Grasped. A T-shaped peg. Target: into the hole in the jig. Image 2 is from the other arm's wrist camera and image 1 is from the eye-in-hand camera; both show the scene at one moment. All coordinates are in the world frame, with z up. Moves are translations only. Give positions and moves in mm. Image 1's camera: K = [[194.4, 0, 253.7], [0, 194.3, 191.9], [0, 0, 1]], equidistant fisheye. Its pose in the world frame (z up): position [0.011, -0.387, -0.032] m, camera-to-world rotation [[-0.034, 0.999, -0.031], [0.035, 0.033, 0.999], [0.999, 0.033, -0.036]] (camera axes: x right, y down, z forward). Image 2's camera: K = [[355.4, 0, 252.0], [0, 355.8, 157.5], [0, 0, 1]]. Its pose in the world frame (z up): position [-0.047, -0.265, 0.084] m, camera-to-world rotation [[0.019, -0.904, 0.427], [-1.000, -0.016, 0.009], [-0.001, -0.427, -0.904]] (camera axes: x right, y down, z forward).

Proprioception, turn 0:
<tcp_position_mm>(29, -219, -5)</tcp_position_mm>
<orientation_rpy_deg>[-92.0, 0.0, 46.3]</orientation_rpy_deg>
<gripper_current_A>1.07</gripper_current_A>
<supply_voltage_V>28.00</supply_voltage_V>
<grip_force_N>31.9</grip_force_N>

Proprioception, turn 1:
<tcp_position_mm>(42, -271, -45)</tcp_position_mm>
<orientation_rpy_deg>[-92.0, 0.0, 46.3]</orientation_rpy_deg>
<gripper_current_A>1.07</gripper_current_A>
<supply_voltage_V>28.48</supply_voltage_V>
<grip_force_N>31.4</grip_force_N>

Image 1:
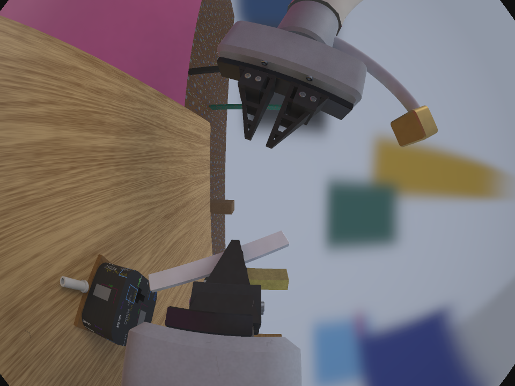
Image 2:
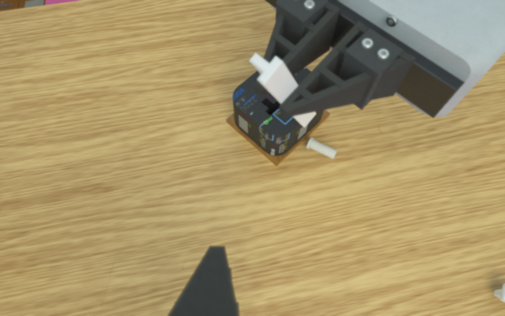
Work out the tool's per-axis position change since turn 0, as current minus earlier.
(13, -52, -40)
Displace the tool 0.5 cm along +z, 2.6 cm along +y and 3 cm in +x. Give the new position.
(72, -245, -40)
